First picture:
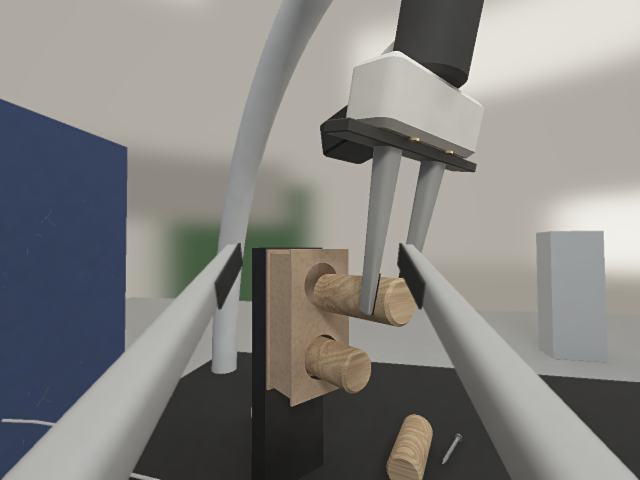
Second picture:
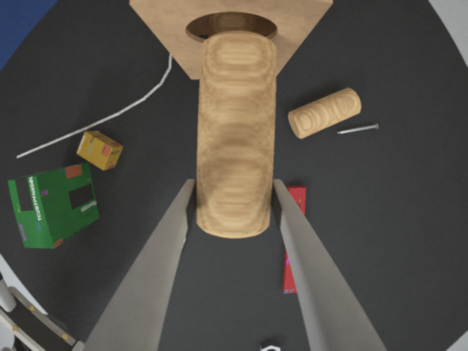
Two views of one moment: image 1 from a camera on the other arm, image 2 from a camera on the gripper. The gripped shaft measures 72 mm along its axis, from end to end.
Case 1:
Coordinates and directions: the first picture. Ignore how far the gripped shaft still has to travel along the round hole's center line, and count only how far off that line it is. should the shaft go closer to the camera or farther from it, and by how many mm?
closer to the camera, 4.0 mm

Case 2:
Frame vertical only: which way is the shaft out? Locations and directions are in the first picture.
Toward the bottom

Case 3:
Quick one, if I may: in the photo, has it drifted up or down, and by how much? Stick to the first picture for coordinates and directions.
Down, 5.2 mm

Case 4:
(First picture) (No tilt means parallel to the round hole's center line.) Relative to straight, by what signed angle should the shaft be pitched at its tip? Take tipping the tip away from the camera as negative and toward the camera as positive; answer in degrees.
+2.2°

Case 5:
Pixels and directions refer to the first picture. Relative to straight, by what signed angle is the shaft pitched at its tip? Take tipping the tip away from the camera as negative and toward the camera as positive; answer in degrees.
-2.2°

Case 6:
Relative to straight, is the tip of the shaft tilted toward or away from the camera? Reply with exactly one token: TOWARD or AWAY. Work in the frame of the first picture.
AWAY
